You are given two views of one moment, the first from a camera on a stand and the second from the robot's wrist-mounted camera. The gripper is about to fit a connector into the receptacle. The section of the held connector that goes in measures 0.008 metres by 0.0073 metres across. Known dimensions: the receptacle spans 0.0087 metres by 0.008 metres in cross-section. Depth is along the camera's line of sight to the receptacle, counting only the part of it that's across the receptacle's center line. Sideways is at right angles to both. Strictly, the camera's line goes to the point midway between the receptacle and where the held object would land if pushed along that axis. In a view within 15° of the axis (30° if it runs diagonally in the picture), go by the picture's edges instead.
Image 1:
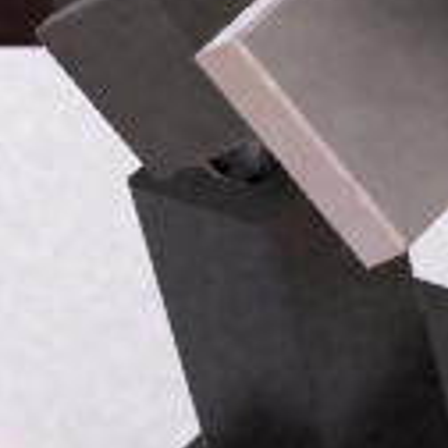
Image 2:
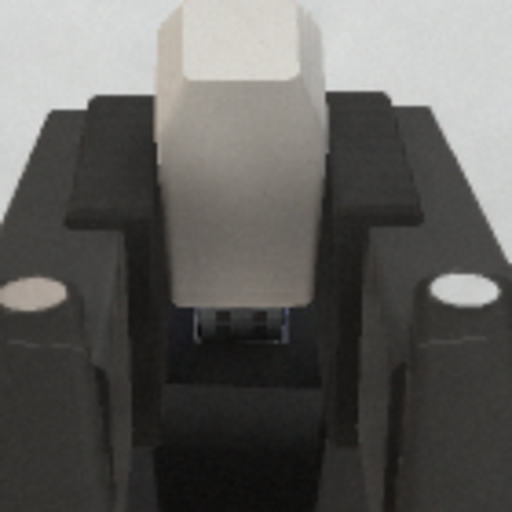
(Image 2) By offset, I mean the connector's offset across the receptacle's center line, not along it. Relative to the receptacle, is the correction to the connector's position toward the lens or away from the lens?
Away from the lens
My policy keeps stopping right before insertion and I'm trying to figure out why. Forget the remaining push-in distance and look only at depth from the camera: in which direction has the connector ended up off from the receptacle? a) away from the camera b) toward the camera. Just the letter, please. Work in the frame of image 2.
b
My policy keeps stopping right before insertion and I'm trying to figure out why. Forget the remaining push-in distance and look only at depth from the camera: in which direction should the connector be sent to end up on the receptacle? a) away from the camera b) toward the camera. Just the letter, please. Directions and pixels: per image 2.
a
